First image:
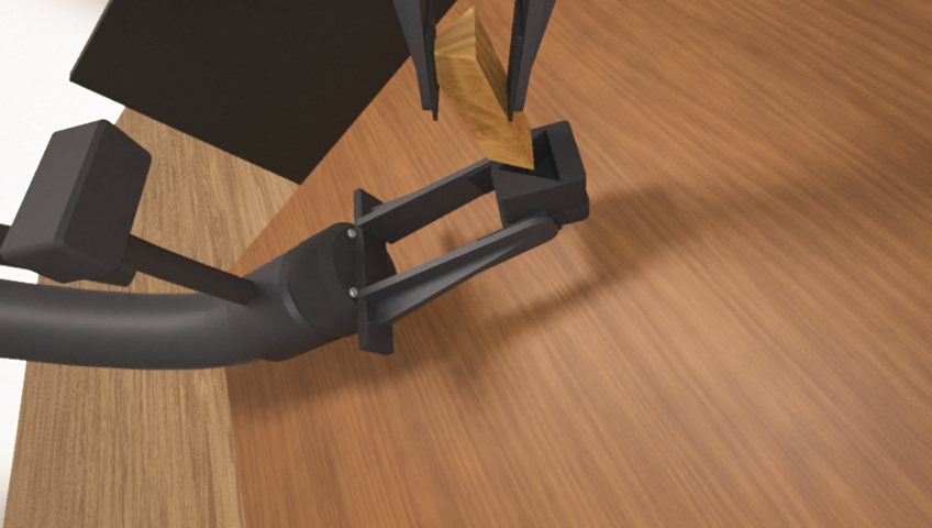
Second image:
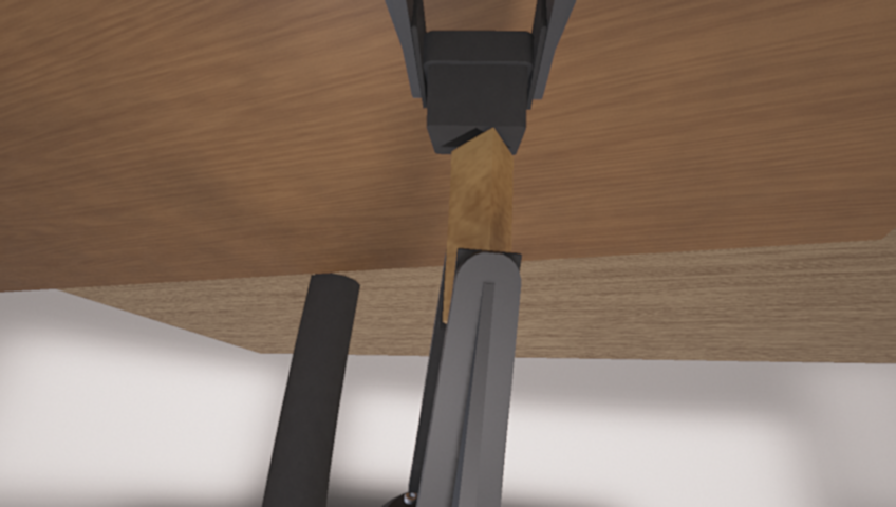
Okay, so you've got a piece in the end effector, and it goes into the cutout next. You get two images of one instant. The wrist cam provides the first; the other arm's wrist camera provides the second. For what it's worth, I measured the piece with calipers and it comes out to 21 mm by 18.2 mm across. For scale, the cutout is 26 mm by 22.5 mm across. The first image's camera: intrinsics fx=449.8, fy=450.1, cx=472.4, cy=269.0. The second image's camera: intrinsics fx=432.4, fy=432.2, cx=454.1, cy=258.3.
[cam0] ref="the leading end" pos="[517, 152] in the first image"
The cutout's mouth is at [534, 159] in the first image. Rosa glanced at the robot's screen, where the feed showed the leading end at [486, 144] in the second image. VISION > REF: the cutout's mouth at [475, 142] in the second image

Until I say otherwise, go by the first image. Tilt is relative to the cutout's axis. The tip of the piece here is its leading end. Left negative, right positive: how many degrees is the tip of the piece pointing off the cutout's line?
11°

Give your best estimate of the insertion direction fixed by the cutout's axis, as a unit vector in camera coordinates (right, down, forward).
[0.21, 0.41, 0.89]

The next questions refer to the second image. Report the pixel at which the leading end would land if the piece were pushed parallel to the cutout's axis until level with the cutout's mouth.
[486, 137]

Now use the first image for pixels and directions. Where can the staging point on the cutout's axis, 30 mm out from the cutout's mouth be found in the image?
[525, 102]

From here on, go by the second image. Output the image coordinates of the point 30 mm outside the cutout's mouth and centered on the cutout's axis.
[473, 231]

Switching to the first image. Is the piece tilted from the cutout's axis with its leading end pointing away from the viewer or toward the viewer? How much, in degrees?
1° away

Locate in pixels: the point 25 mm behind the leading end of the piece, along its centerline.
[495, 111]

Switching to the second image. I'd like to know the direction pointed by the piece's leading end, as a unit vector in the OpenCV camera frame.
[0.05, -0.98, 0.21]

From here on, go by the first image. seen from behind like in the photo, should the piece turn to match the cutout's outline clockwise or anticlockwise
anticlockwise

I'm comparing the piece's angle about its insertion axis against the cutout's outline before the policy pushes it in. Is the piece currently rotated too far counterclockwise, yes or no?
No.

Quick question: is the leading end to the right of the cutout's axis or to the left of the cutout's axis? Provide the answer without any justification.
left

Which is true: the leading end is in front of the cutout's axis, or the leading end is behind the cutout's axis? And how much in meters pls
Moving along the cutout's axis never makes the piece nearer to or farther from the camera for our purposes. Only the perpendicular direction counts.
0.0030 m behind

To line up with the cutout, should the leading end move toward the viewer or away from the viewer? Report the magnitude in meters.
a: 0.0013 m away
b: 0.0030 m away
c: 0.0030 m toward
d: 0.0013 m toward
c

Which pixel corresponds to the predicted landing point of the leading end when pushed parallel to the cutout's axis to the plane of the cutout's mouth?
[518, 156]

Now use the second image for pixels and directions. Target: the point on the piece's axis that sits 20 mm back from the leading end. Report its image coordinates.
[484, 203]

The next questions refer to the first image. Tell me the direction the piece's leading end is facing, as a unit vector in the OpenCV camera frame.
[0.40, 0.35, 0.85]

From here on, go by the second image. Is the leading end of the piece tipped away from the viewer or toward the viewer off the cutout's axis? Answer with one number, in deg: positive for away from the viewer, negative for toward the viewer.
11

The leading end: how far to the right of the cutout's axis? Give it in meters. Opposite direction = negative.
0.0035

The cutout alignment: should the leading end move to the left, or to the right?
left
